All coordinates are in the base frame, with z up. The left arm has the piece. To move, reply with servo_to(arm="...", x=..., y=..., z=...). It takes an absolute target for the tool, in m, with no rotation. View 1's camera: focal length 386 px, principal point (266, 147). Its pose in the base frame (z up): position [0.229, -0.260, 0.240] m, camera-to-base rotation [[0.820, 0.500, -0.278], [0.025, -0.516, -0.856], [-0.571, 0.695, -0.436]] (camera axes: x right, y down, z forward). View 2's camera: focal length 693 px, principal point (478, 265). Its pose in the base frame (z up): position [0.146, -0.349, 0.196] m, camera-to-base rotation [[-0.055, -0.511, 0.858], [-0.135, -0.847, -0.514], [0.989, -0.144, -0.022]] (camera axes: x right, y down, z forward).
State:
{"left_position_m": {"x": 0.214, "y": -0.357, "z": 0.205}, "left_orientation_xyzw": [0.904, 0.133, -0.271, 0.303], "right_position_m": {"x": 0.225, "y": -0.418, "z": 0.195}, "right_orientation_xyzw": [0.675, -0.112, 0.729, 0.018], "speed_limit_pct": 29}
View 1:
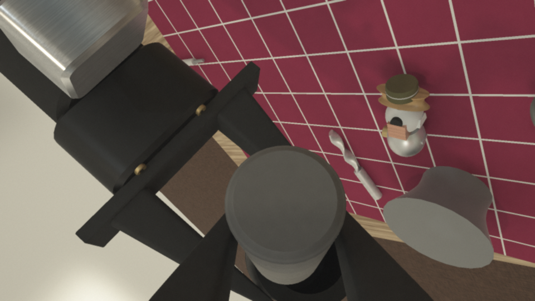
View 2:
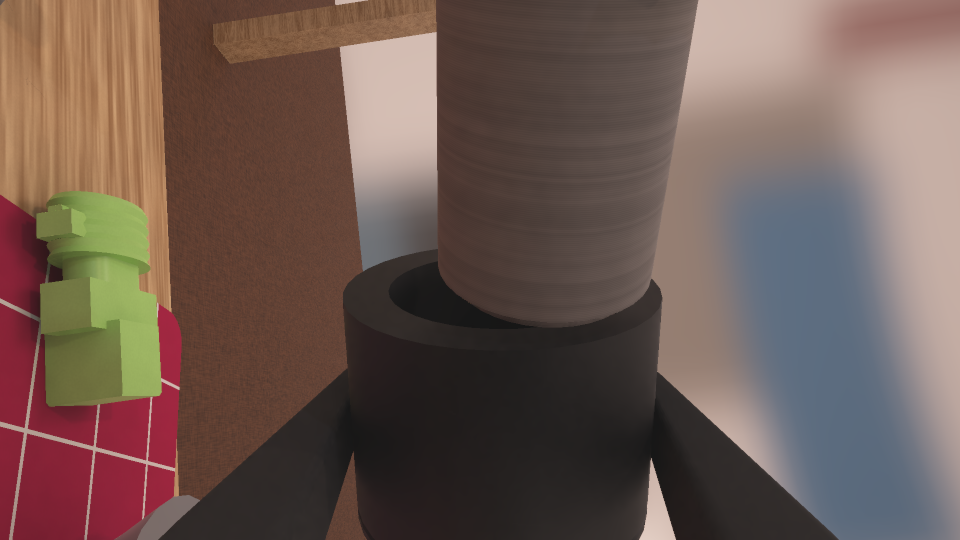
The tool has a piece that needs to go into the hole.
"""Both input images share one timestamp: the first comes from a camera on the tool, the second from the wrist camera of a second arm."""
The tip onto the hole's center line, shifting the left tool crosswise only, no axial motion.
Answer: servo_to(arm="left", x=0.221, y=-0.358, z=0.201)
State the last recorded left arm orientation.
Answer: [0.904, 0.133, -0.271, 0.303]
